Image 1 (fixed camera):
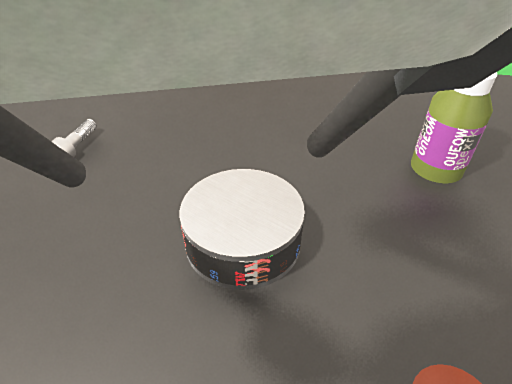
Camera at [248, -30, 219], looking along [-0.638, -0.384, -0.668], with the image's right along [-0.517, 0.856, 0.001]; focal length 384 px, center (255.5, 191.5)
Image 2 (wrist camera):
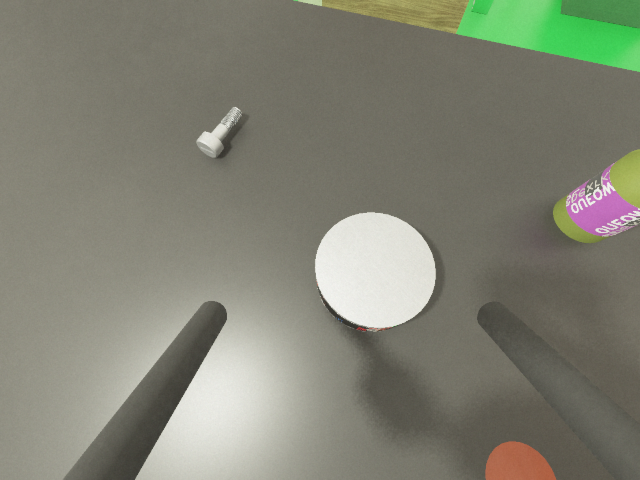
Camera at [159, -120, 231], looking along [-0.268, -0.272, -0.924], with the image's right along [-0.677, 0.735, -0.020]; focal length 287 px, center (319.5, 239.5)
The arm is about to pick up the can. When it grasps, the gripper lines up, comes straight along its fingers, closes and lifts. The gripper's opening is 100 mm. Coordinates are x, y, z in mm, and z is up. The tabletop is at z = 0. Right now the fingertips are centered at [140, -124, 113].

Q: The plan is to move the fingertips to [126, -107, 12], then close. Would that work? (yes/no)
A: no

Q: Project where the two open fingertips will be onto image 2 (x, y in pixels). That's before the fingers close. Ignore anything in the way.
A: [301, 335] and [440, 335]

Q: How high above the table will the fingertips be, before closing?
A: 12 mm

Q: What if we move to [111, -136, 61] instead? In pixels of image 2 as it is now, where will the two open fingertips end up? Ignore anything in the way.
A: [279, 275] and [443, 275]

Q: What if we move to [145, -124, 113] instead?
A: [219, 321] and [469, 322]

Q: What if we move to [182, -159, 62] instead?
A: [160, 338] and [337, 339]

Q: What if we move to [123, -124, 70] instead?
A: [276, 301] and [456, 302]

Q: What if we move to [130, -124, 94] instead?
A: [256, 302] and [468, 302]

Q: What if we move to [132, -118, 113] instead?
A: [253, 308] and [500, 309]

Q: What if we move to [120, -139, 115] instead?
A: [240, 253] and [472, 253]

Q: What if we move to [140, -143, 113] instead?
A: [198, 281] and [435, 281]
